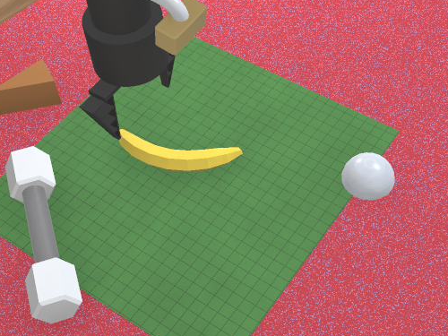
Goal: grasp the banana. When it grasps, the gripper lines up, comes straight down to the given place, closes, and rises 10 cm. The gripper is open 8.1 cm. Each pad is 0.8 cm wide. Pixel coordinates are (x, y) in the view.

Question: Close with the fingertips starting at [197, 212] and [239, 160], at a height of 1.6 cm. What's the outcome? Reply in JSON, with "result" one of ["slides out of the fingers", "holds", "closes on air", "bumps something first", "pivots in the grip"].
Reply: {"result": "closes on air"}
